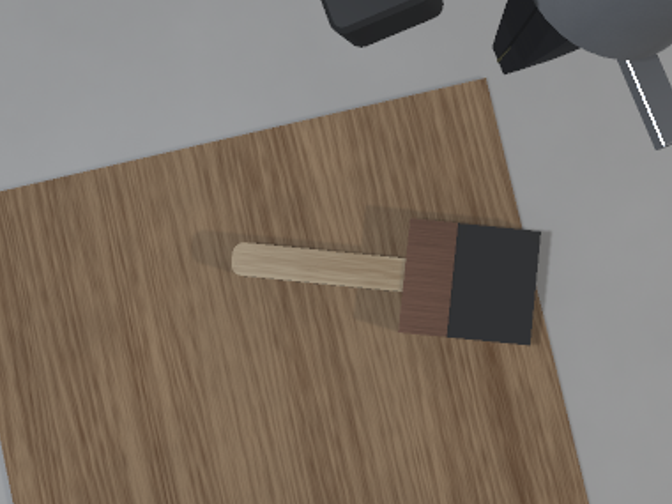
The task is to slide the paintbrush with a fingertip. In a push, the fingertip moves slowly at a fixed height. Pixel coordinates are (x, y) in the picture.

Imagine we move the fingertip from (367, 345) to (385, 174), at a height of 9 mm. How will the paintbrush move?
It slides, and turns clockwise by about 50° (seen from above).
